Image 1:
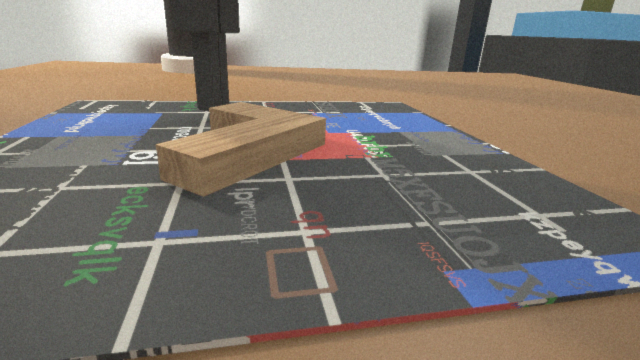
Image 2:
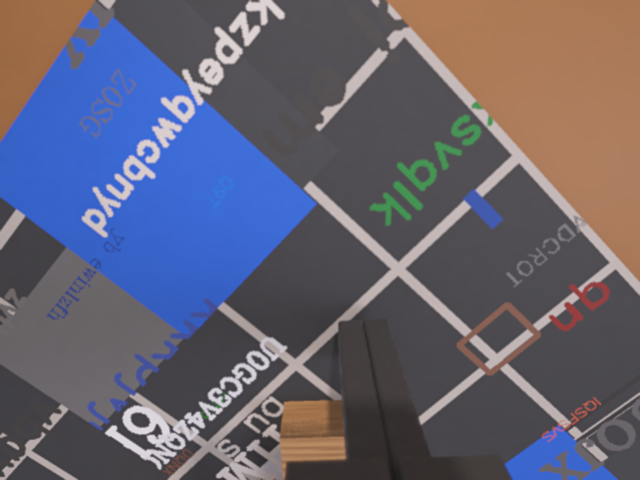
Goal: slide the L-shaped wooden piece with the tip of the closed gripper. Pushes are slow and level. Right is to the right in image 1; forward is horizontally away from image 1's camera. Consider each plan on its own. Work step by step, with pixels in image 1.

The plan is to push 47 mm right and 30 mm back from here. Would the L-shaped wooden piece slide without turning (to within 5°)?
Center of mass: [253, 136]
Path: [213, 110] to [272, 122]
Looking along the push, its line passes 36 mm left of the center of mass.
Pushing on the left turns it clockwise.
Answer: No

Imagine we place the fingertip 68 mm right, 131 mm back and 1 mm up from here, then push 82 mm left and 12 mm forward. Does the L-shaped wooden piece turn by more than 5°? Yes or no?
Center of mass: [253, 136]
Path: [292, 182] to [105, 164]
Looking along the push, its line passes 57 mm left of the center of mass.
Pushing on the left turns it clockwise.
Answer: Yes
